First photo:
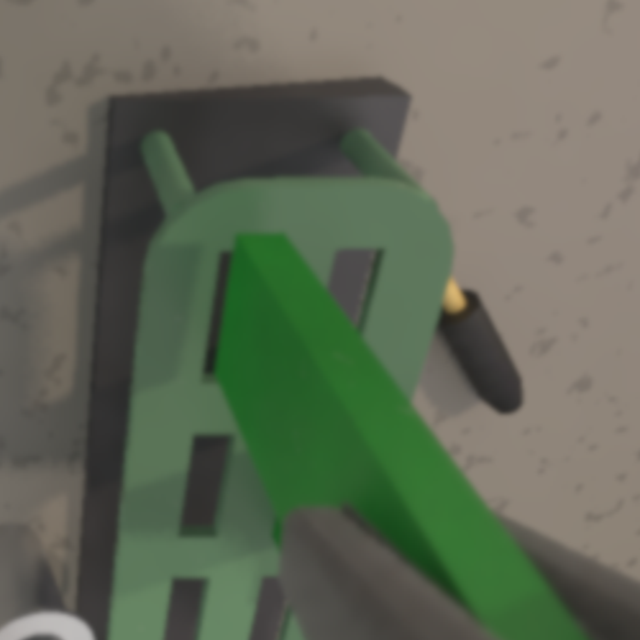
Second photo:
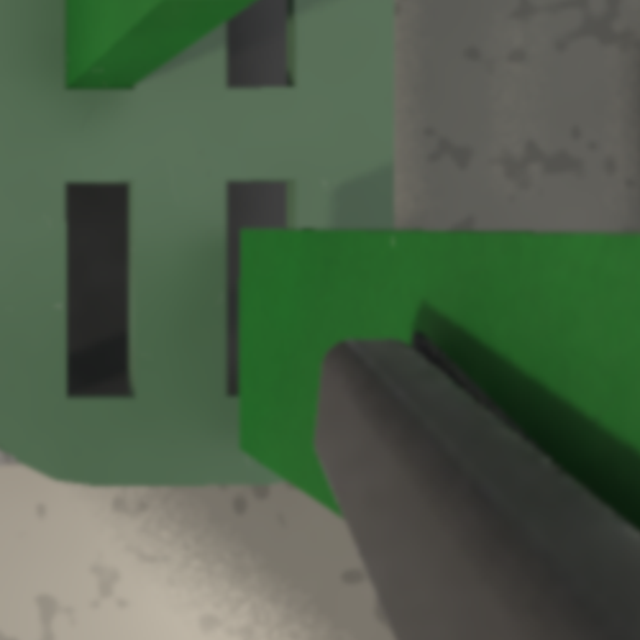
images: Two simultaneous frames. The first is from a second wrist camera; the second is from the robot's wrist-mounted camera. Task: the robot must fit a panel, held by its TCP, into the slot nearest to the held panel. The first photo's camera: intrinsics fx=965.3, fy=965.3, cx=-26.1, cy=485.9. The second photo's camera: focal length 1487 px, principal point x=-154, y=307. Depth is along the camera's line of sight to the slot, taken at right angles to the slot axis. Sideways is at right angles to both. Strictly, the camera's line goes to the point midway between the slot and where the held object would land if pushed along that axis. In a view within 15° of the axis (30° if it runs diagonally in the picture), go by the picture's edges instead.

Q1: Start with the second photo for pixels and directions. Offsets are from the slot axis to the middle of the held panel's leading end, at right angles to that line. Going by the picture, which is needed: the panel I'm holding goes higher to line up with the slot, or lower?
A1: higher
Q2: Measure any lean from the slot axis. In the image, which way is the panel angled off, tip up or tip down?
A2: Tip up
